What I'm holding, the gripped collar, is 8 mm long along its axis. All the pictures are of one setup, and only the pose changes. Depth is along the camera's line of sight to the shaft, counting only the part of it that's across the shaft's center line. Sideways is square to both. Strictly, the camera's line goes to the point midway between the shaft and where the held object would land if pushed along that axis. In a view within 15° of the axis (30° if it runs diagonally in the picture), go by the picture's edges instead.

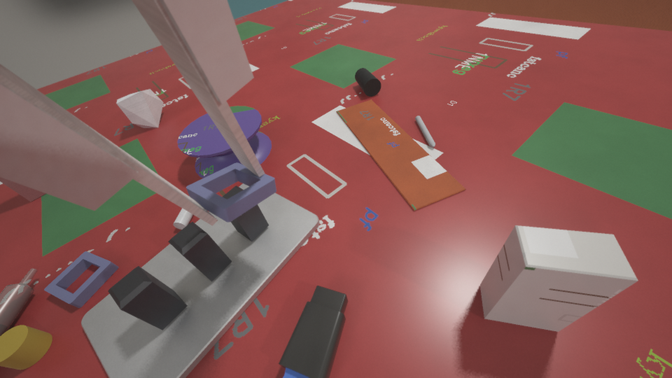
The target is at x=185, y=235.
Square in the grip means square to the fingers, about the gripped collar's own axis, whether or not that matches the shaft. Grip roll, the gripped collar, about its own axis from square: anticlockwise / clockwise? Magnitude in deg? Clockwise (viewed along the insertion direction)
9 degrees anticlockwise
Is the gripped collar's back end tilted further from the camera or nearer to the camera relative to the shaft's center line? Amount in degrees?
4 degrees further
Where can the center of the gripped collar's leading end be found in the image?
x=234, y=195
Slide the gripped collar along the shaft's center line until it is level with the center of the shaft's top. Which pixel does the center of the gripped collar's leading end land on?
x=248, y=218
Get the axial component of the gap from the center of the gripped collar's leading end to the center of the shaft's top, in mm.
18.4

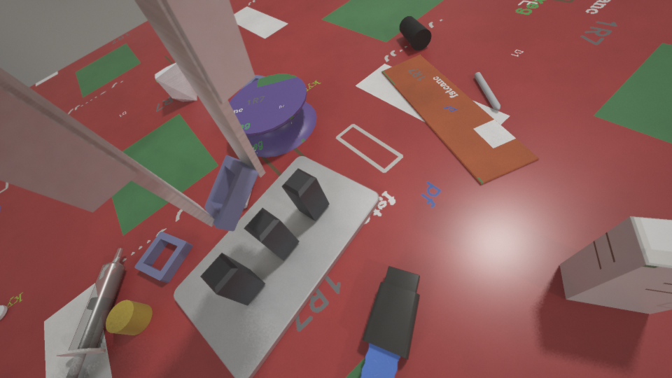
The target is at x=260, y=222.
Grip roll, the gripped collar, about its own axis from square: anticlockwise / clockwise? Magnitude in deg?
5 degrees clockwise
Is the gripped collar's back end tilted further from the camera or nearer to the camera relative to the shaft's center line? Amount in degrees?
21 degrees further
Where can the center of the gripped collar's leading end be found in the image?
x=237, y=193
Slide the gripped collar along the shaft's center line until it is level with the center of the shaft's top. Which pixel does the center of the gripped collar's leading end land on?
x=259, y=215
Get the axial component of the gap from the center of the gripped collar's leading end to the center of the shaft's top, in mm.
23.4
